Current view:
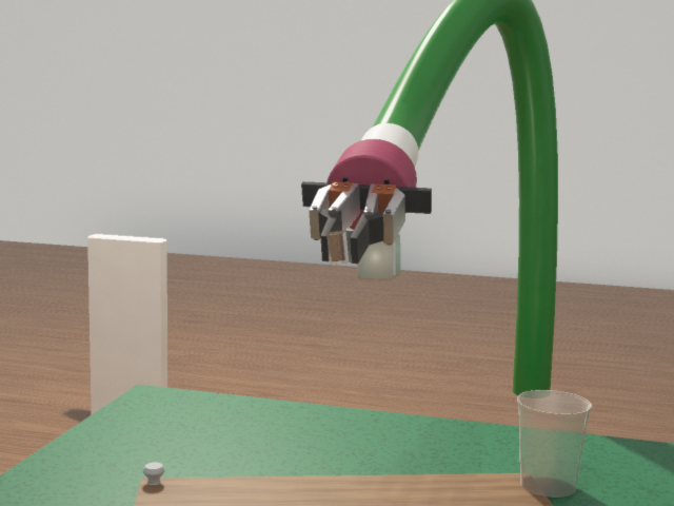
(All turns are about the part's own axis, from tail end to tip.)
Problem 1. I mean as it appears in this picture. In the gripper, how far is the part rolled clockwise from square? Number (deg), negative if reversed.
-10
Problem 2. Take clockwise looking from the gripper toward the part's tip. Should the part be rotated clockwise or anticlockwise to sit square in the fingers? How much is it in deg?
Anticlockwise, 10 degrees
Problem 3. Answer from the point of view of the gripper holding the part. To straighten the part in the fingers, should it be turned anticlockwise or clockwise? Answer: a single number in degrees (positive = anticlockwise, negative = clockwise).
10
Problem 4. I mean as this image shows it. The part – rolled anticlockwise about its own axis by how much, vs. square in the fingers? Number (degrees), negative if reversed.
10
